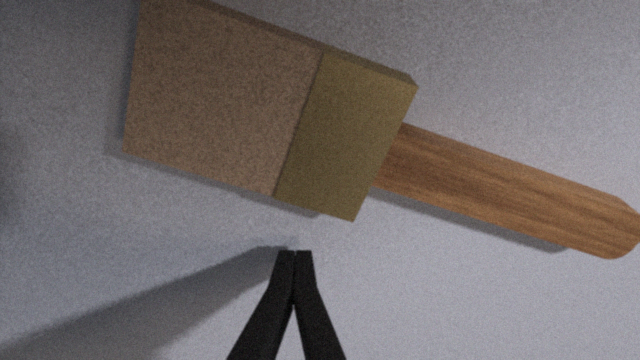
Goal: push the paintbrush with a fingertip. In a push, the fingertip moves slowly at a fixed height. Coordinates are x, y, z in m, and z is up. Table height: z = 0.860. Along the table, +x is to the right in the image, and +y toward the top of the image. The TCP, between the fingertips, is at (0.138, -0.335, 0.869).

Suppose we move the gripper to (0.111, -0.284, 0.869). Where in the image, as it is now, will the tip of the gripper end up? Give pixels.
(196, 124)

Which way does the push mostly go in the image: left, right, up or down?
up

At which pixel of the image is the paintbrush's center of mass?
(365, 146)

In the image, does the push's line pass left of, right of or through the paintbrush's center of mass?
Left of it

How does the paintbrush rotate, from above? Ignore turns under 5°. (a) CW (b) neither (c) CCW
a
